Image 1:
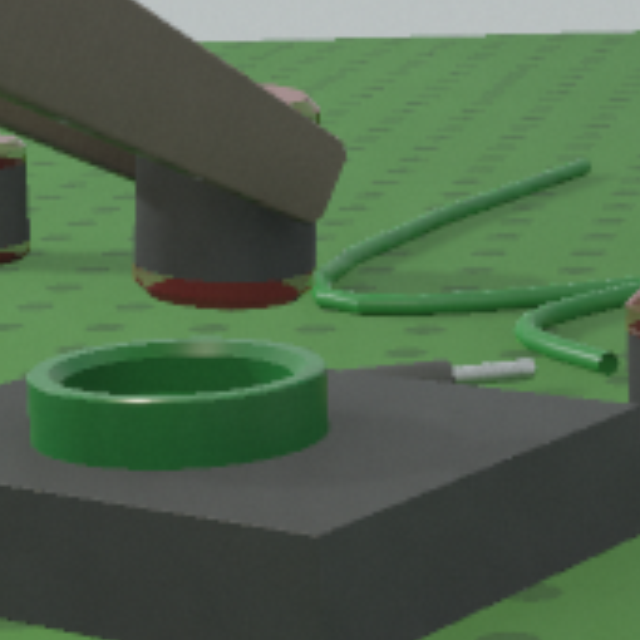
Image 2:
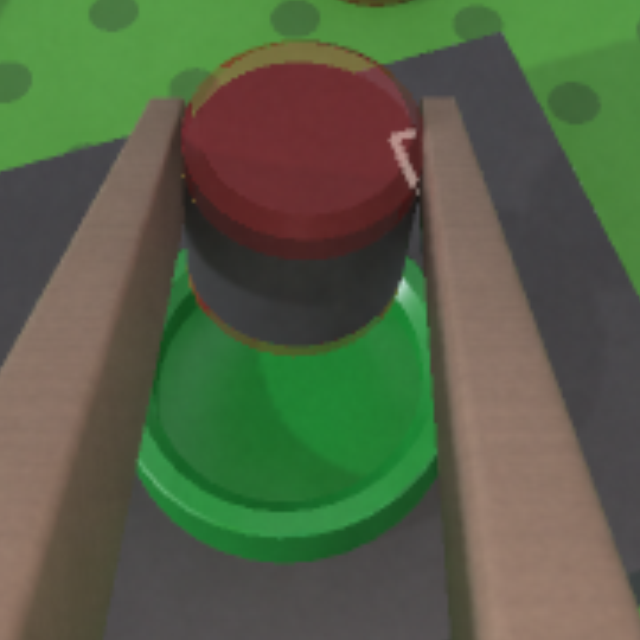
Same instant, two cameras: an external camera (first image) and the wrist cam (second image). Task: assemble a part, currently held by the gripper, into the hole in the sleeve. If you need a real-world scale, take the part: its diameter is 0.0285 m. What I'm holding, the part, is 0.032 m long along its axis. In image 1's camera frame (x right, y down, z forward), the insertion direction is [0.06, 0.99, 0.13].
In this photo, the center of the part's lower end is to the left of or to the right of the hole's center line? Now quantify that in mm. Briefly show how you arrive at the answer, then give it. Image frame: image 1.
Lower end at (223, 292), hole at (176, 367)
Gap along the axis ≈ 11.0 mm
Pushed straight in, it lands at (226, 360)
Its miss has a component of 50.9 px right
Scale that way ≈ 6.34 px/mm
Offset = 50.9 / 6.34 = 8.0 mm
Answer: Right, 8.0 mm

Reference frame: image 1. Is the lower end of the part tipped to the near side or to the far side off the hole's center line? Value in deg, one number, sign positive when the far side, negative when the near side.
2

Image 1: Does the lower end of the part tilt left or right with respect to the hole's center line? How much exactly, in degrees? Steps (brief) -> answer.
Lower end at (223, 292)
10 mm back along its center line: (225, 230)
If it were straight, that would be at (220, 229)
The difference has a component of 4.4 px right
At about 6.36 px/mm, that's 4.4 / 6.36 = 0.7 mm
Its tail end leans asin(0.7 / 10) = 4° that way, so its lower end points left
Answer: Left, 4°

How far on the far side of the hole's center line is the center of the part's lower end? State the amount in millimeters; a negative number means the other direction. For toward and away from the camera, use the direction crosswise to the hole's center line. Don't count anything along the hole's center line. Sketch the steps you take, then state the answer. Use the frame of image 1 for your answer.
Image 1: lower end at (223, 292), hole at (176, 367)
Image 2: lower end at (294, 265), hole at (287, 362)
Let g be the gap along the axis, d the offset away from image 1's camera, and s the offset to the right in image 1
s ≈ 8.0 mm
In image 1 it looks 11.5 mm out along the axis: 0.98 g + 0.21 d = 11.5
In image 2 it looks 2.1 mm across the axis (right is positive): -0.77 d + 0.64 s = 2.1
Solving: g = 10.9 mm, d = 3.9 mm
Answer: 3.9
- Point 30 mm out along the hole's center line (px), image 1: (167, 178)
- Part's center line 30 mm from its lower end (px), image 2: (304, 133)
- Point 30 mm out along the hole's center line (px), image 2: (277, 254)
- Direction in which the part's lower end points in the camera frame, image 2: [-0.07, 0.62, 0.78]
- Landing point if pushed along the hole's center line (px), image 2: (297, 303)
